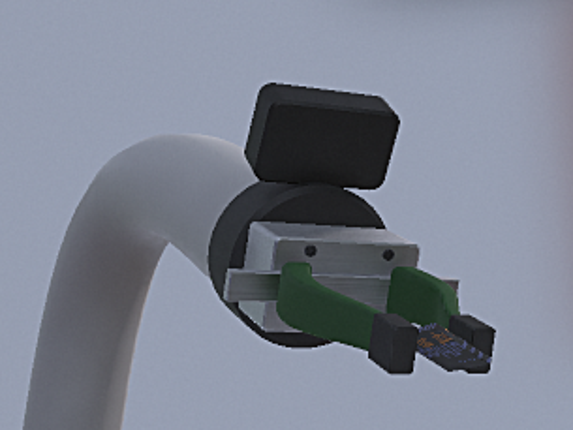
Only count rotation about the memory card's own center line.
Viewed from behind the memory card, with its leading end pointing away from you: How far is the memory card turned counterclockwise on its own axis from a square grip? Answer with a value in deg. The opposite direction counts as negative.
30
